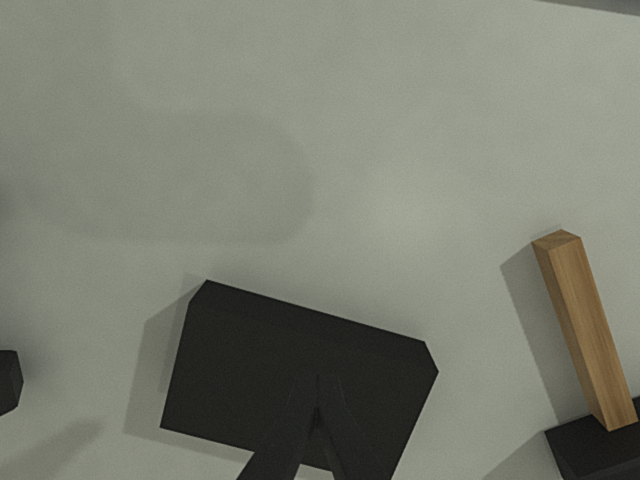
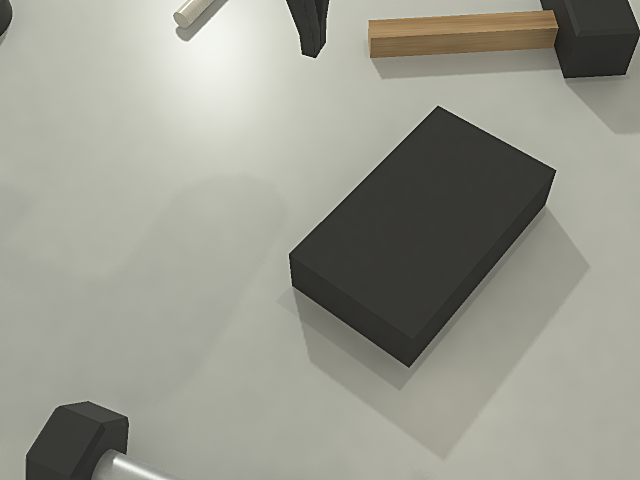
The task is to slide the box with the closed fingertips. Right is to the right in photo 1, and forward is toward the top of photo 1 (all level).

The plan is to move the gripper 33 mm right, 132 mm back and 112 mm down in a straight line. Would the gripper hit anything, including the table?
Yes.
